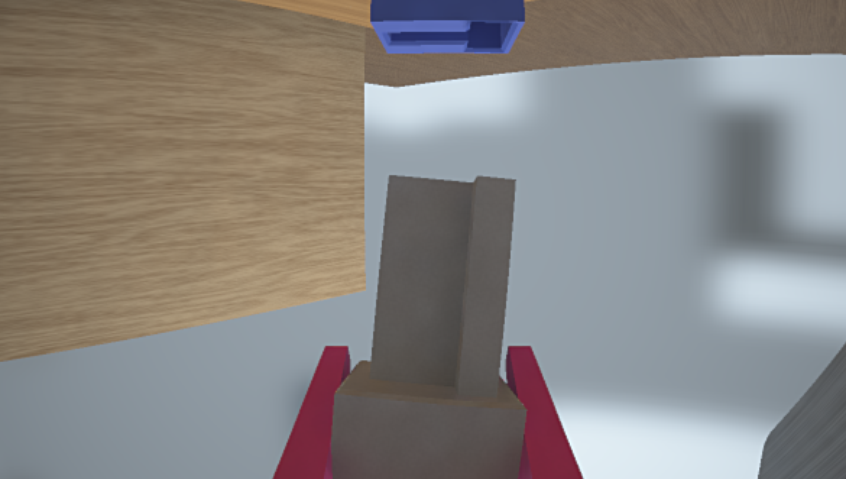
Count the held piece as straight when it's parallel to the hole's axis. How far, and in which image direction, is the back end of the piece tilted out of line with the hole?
4.8° to the left

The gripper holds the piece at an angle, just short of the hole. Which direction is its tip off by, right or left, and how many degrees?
Right, 4.8 degrees

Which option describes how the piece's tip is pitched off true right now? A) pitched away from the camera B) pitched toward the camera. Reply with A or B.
A

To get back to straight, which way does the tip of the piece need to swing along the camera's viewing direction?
Toward the camera
